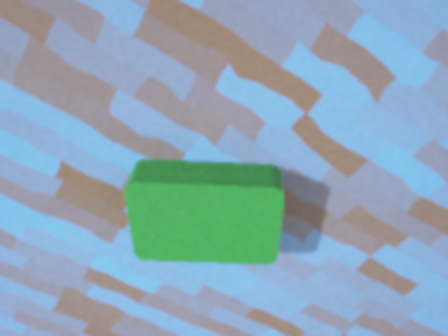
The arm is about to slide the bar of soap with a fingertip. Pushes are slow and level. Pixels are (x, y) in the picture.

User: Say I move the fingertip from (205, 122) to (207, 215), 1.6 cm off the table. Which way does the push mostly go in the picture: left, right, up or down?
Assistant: down

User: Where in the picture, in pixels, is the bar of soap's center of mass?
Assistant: (207, 213)

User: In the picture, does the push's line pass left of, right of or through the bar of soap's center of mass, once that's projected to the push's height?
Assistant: Through it

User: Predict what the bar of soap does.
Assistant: It slides along with almost no turn.
